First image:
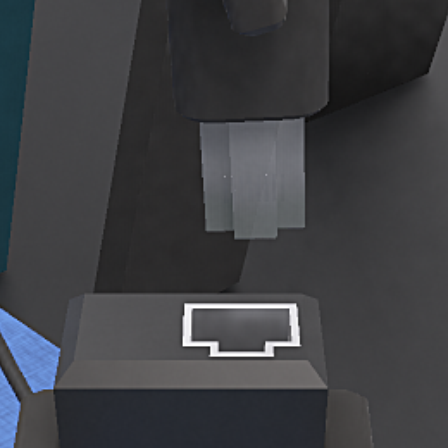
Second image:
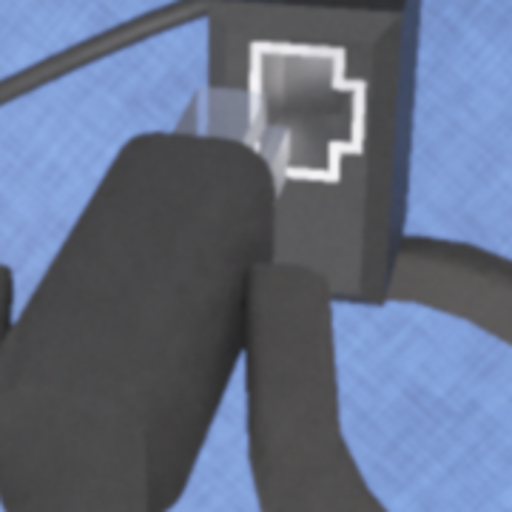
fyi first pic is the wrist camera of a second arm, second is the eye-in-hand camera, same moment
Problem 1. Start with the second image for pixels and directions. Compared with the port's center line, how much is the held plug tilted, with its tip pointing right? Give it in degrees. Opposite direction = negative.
1

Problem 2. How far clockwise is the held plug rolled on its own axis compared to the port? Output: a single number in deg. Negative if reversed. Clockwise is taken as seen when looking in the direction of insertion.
0

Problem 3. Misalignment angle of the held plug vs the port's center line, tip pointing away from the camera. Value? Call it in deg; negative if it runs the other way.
-3

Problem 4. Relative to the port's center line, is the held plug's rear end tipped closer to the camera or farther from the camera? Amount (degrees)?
3° farther
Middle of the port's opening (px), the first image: [240, 325]
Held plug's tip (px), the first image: [255, 218]
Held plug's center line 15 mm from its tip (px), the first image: [250, 97]
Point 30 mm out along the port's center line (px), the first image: [244, 94]
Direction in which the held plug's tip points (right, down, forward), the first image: [0.05, 0.79, 0.62]
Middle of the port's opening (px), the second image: [295, 112]
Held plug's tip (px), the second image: [232, 144]
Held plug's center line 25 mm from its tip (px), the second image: [167, 272]
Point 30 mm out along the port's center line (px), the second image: [240, 242]
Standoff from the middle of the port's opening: 13 mm
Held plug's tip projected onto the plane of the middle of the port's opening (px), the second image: [255, 94]
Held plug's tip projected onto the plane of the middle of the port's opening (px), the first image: [253, 307]
